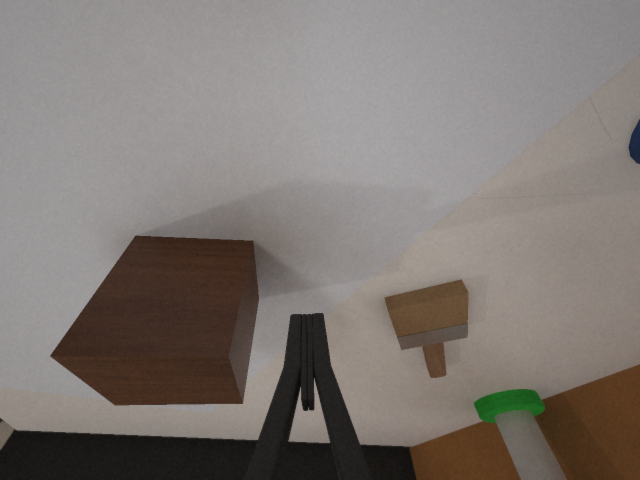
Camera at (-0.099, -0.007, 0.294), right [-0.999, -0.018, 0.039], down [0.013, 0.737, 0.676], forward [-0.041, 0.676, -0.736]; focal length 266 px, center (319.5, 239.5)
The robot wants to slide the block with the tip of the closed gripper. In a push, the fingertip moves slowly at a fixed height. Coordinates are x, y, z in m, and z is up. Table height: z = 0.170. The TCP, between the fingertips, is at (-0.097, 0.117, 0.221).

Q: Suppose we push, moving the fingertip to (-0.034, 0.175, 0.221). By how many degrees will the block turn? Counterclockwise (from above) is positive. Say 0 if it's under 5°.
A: -36
